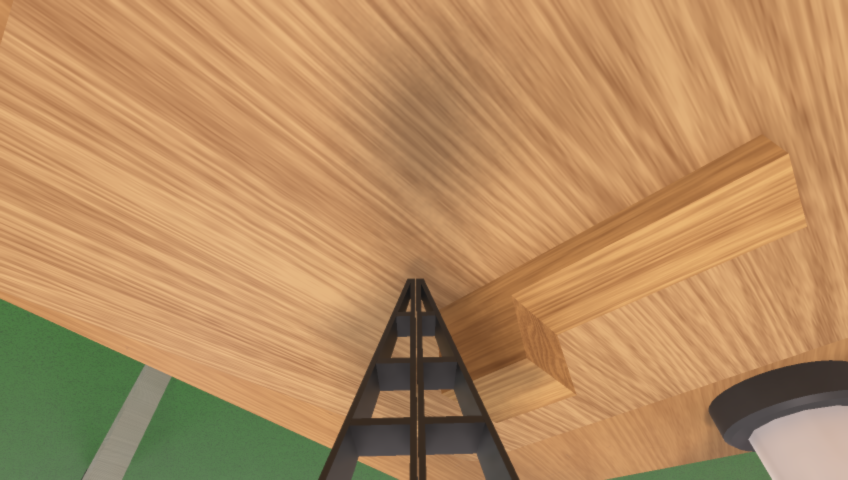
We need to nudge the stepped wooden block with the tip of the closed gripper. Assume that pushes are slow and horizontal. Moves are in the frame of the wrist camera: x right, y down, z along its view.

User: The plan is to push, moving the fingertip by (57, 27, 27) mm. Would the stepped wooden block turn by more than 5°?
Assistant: Yes

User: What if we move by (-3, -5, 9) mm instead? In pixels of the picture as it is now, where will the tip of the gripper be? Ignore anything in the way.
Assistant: (407, 268)

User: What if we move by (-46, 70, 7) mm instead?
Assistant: (293, 471)
